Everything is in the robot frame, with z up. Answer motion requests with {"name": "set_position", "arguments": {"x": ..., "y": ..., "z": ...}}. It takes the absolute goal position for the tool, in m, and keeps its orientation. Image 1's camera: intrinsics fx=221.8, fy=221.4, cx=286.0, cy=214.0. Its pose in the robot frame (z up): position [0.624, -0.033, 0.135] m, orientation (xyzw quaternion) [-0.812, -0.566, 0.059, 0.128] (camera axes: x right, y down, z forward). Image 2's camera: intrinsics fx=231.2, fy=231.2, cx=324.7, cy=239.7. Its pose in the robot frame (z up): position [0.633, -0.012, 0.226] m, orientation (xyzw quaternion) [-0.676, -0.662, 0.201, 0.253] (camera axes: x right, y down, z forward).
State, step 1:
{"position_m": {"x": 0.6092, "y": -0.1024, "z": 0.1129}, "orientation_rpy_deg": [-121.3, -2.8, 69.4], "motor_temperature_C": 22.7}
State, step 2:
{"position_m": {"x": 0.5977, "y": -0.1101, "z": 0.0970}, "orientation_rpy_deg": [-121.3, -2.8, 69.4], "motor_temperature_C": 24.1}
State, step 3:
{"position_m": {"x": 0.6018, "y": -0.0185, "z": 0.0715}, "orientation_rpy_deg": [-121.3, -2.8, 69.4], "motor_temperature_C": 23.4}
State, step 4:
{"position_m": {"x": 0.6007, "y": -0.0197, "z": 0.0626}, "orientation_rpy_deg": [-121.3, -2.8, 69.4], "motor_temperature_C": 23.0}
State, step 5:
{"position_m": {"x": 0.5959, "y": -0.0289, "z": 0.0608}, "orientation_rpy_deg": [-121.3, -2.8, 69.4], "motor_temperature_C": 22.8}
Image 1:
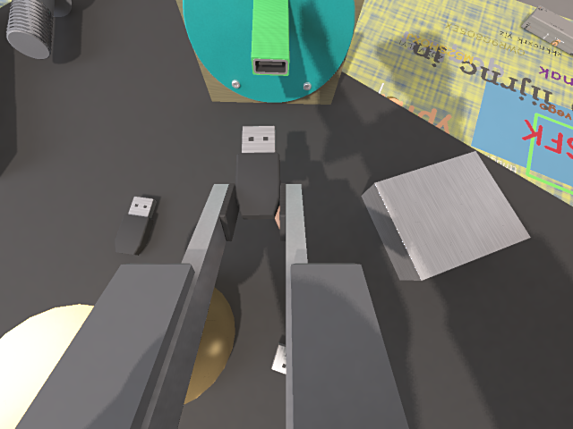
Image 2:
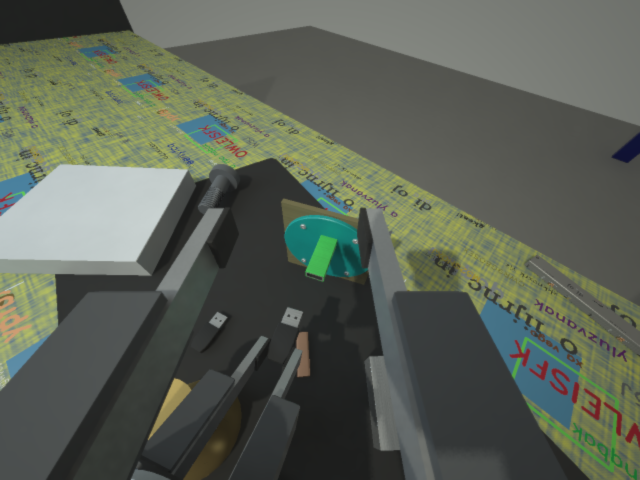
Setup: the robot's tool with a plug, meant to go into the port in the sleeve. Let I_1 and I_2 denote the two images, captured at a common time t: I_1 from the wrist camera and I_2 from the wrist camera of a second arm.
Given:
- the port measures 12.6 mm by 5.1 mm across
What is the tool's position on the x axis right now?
0.5959 m

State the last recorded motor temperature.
22.8 C

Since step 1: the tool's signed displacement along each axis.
{"x": -0.0133, "y": 0.0735, "z": -0.0521}
